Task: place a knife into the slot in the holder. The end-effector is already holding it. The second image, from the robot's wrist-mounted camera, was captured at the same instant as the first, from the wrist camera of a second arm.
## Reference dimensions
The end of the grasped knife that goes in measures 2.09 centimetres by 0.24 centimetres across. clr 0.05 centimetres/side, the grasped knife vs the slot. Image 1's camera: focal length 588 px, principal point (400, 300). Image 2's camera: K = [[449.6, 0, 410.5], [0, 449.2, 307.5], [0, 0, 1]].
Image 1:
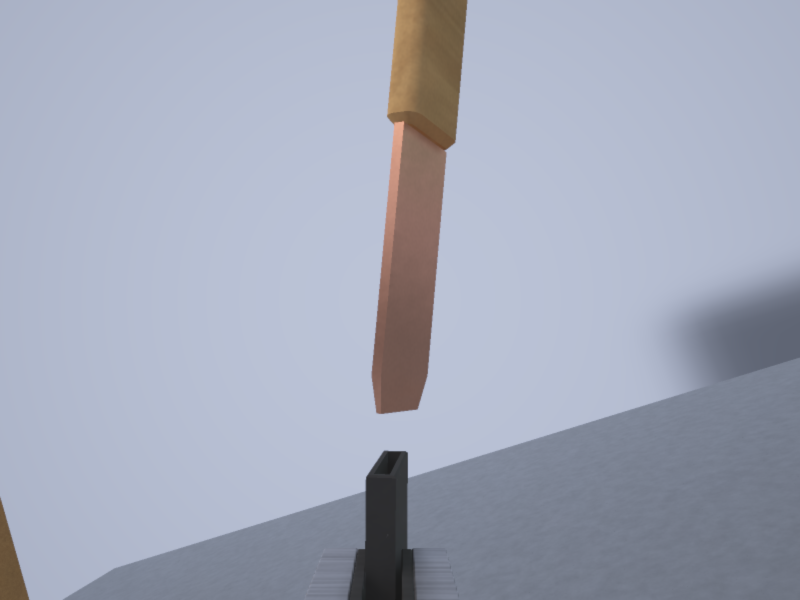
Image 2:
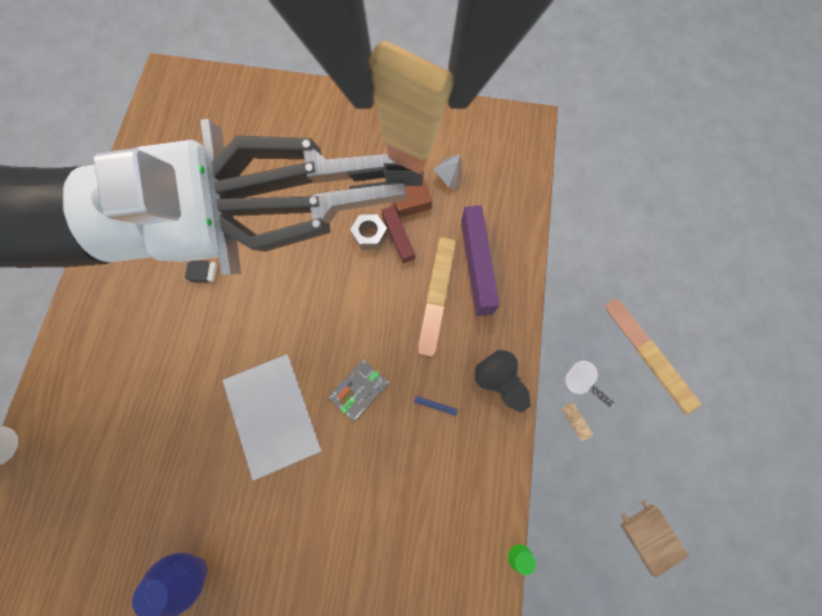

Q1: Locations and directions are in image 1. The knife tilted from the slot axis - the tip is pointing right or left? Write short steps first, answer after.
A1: Tip at (398, 411)
50 mm back along its center line: (417, 191)
If it were straight, that would be at (399, 190)
The difference has a component of 18.2 px right
At about 4.38 px/mm, that's 18.2 / 4.38 = 4.2 mm
Its back end leans asin(4.2 / 50) = 5° that way, so its tip points left
So: Left
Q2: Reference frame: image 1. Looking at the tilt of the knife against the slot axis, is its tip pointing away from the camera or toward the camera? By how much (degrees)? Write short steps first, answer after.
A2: Tip at (398, 411)
50 mm back along its center line: (417, 191)
If it were straight, that would be at (399, 190)
The difference has a component of 0.7 px away from the camera
At about 1.03 px/mm, that's 0.7 / 1.03 = 0.7 mm
Its back end leans asin(0.7 / 50) = 1° that way, so its tip points toward the camera
So: 1 degree toward
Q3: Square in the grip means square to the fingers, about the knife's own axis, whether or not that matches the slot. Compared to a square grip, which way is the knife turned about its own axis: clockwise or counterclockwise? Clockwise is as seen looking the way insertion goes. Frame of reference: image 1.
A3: Clockwise
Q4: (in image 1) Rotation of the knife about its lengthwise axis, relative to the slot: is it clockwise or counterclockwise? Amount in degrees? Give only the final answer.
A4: 24 degrees clockwise
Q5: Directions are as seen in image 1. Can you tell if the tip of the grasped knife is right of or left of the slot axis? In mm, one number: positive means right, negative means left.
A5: 2.0
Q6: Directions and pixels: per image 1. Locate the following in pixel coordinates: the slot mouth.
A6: (388, 462)
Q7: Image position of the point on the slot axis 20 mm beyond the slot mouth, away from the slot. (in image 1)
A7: (389, 370)
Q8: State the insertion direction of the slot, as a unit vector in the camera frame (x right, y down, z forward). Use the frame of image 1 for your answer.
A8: [-0.01, 1.00, -0.05]
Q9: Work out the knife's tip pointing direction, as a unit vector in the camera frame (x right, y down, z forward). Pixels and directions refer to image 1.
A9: [-0.09, 0.99, -0.06]
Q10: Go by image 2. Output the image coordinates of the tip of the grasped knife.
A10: (405, 166)
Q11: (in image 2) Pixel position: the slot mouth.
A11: (403, 167)
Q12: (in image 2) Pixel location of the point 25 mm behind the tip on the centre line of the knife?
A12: (406, 158)
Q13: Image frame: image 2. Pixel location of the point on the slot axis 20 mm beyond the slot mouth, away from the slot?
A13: (402, 159)
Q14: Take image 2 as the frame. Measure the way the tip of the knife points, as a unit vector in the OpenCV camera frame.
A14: [-0.02, -0.15, 0.99]
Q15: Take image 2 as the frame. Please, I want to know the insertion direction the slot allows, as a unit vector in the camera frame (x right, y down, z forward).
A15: [0.00, -0.07, 1.00]
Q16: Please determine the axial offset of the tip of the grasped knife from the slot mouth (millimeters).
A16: 10.9
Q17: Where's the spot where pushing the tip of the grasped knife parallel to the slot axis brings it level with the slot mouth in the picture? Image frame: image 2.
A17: (406, 170)
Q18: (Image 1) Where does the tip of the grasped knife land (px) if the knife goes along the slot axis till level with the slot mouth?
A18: (397, 460)
